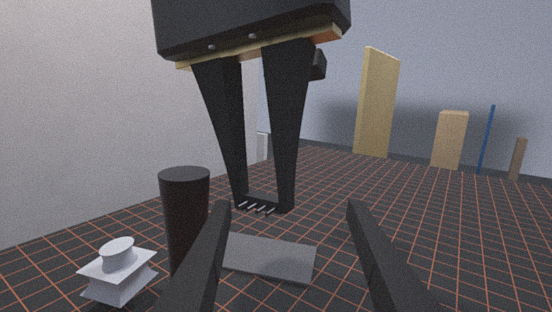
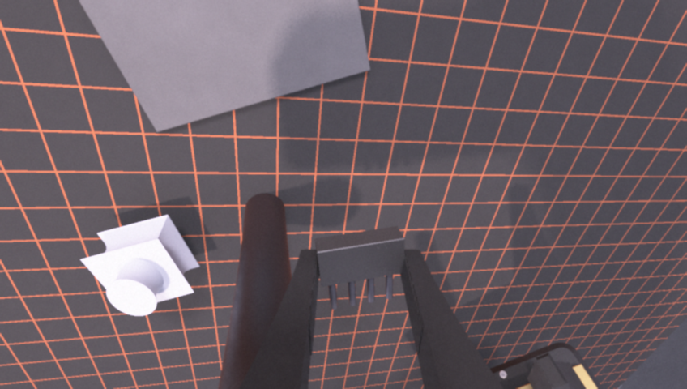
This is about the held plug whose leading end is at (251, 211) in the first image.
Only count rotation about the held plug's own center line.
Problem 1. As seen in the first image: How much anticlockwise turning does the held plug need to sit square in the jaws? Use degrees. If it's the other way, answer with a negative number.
10
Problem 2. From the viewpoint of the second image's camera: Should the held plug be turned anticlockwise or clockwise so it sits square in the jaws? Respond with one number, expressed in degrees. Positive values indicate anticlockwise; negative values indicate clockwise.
-10
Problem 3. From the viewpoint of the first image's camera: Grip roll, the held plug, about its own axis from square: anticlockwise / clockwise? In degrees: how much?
Clockwise, 10°
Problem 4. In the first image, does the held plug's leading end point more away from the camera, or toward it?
Toward
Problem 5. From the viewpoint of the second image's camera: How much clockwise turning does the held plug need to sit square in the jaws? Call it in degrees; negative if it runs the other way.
10
